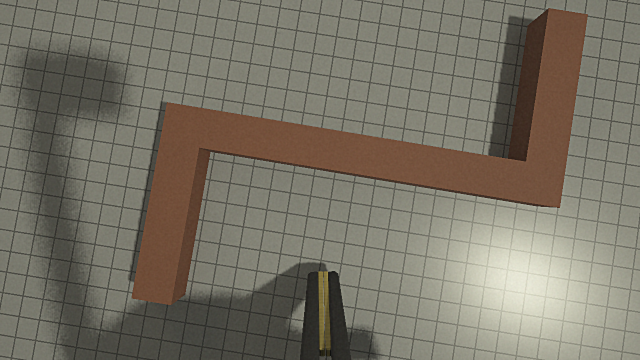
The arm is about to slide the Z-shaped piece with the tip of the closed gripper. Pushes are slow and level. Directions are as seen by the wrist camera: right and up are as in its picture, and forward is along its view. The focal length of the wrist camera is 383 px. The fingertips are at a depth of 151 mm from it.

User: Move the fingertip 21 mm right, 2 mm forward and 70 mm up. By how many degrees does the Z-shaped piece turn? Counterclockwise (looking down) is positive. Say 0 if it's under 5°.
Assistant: 0
